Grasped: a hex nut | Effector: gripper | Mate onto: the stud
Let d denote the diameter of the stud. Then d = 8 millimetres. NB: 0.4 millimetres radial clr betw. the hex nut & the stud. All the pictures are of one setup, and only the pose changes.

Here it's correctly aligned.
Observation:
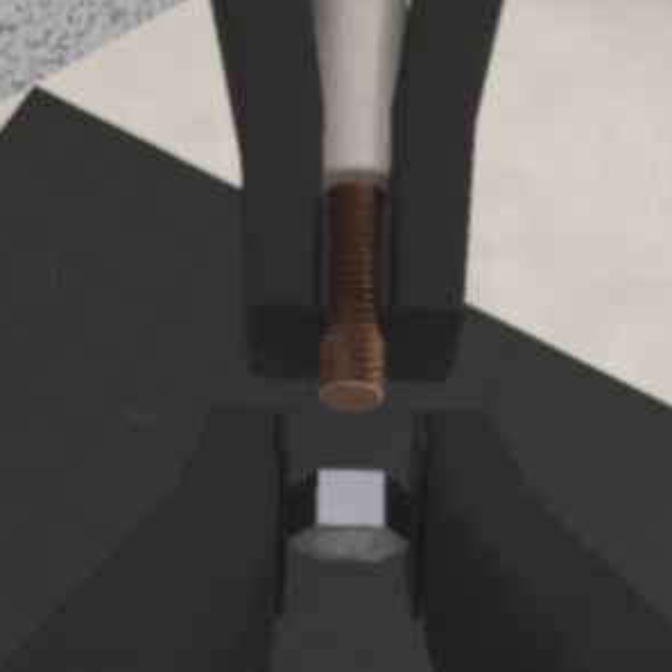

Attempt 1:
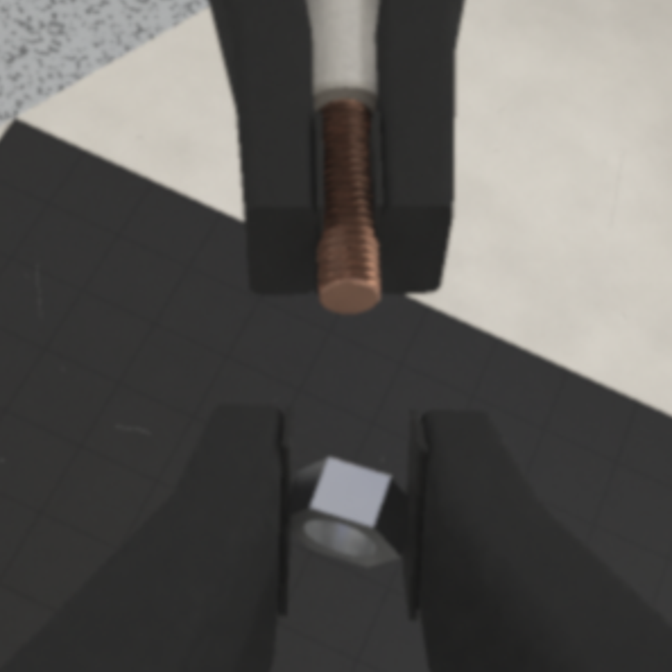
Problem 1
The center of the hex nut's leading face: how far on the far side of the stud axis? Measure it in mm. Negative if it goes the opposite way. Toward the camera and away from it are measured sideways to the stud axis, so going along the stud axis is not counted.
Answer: -1.7
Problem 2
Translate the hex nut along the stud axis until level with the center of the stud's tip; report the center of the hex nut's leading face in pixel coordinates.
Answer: (351, 291)
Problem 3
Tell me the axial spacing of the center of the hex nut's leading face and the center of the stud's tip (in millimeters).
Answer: 26.9 mm

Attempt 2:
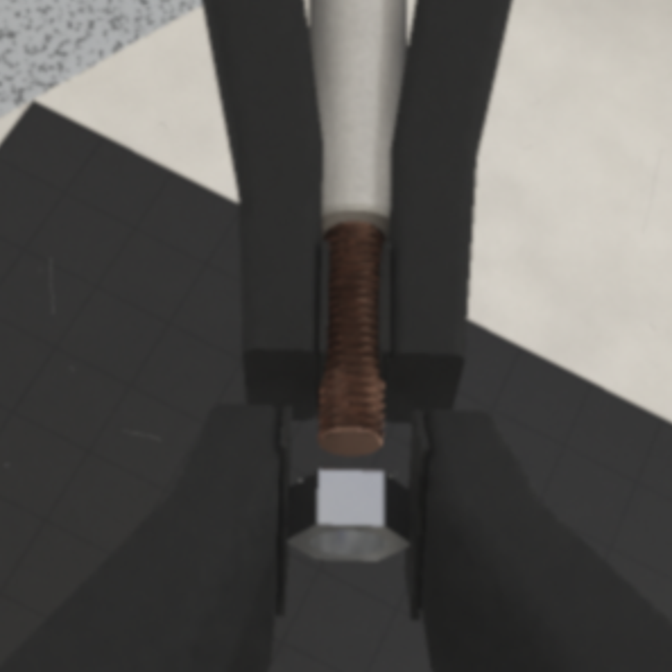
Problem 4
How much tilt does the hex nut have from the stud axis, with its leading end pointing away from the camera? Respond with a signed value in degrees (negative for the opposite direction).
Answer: 0.0
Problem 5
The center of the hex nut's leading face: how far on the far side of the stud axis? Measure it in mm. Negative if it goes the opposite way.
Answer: 0.0
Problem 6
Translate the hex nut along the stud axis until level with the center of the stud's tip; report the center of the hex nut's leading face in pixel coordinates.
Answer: (350, 444)
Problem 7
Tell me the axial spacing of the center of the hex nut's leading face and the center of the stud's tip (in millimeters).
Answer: 5.6 mm

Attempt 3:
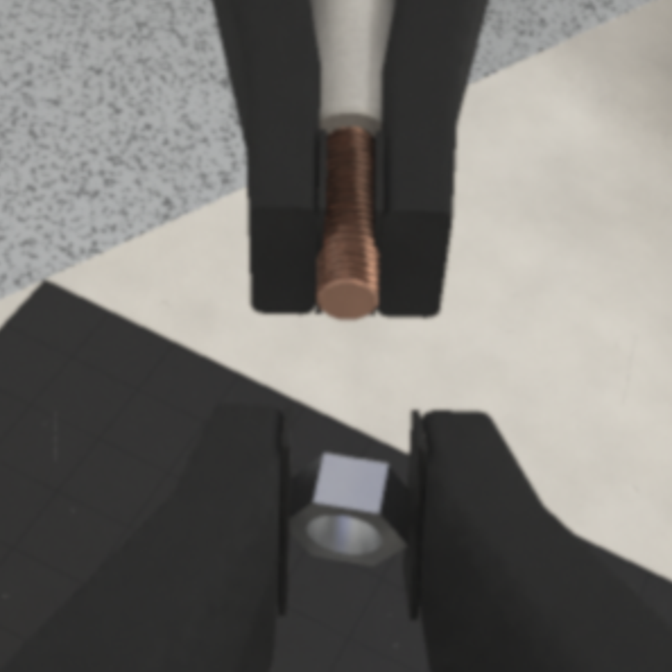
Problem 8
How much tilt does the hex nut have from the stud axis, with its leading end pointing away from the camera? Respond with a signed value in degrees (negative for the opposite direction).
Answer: -3.1
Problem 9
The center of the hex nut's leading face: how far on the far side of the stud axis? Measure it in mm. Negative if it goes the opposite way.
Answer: 1.7
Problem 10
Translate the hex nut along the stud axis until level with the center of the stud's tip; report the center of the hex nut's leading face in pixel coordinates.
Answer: (355, 311)
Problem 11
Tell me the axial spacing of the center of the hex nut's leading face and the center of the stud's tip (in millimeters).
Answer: 27.1 mm

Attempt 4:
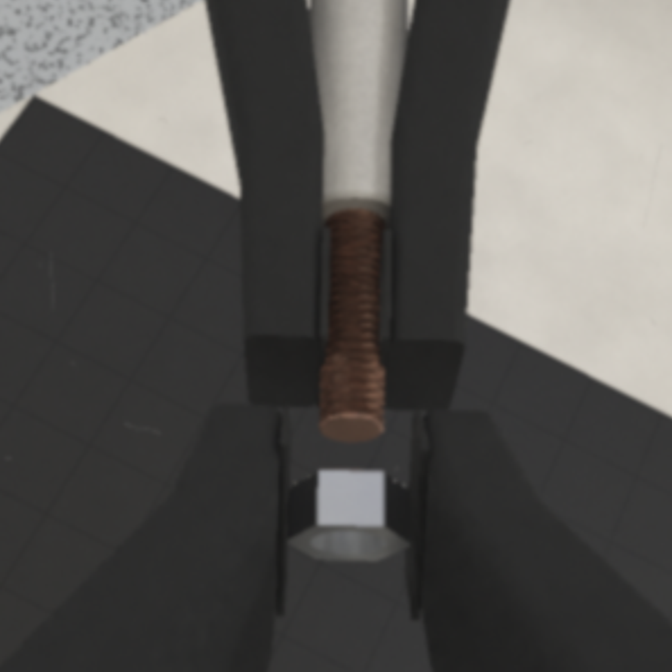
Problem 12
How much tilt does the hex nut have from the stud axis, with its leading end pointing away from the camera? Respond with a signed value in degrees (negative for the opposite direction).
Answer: -0.2
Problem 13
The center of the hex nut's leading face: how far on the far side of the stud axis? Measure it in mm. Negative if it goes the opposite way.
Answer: 0.0
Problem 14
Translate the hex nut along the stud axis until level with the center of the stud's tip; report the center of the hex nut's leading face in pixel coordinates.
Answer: (350, 430)
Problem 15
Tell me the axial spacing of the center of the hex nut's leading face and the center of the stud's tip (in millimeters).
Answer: 7.5 mm

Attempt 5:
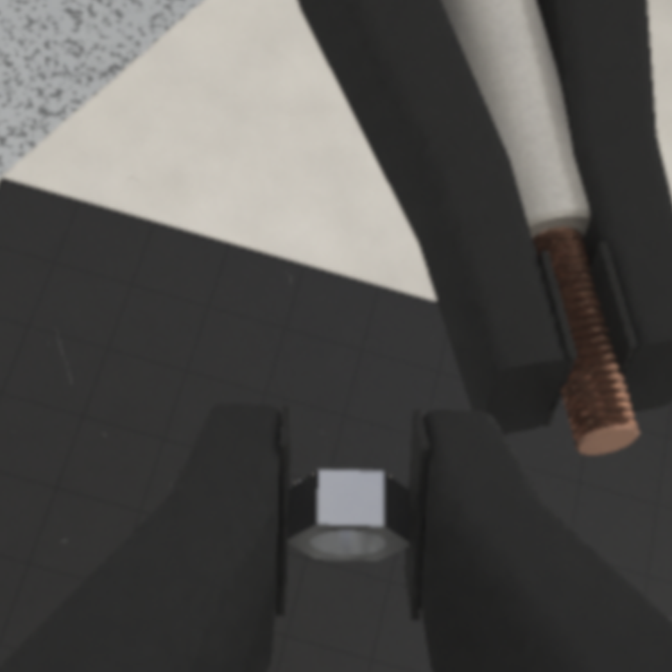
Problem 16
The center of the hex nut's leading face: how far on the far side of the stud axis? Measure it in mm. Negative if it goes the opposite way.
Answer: -9.7
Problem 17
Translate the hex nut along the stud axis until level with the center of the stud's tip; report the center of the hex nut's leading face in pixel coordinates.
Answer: (346, 476)
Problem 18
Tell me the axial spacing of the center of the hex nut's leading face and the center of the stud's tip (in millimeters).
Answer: 1.6 mm
